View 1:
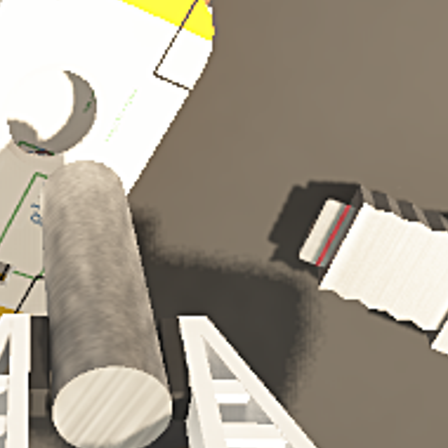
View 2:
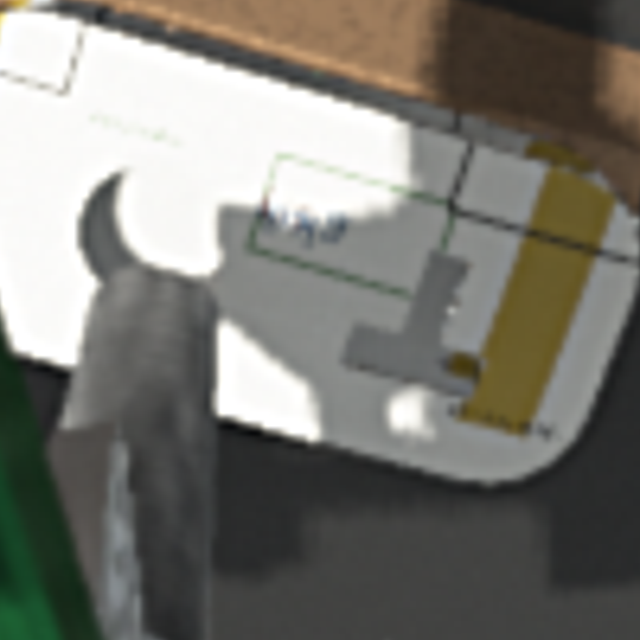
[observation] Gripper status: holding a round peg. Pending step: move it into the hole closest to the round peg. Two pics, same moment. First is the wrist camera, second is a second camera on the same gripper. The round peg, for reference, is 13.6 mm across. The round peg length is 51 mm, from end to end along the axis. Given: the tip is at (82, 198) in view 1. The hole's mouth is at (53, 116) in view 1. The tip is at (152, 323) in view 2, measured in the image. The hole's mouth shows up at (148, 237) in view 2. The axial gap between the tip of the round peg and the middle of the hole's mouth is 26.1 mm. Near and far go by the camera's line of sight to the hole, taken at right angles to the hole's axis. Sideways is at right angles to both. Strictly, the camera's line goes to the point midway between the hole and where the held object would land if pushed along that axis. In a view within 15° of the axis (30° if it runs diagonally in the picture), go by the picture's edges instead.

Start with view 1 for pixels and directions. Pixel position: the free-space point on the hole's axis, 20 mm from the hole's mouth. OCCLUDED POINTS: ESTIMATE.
(82, 163)
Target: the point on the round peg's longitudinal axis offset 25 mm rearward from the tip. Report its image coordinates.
(94, 284)
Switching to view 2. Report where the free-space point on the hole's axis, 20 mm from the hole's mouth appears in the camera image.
(127, 293)
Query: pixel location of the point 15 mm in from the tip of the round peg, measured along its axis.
(142, 409)
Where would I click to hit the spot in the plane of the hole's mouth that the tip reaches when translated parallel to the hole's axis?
(176, 246)
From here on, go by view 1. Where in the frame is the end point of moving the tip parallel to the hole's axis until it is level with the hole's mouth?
(45, 133)
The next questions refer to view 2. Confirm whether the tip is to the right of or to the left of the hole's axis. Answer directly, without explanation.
right
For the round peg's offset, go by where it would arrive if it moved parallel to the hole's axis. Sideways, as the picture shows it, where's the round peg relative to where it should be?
Too far right
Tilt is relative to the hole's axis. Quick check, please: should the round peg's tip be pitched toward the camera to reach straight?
No
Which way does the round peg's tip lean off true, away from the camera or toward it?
Toward
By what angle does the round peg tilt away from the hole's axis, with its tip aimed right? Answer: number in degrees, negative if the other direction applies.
-5.8
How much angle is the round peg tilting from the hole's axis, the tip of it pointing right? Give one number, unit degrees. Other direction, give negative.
-5.8
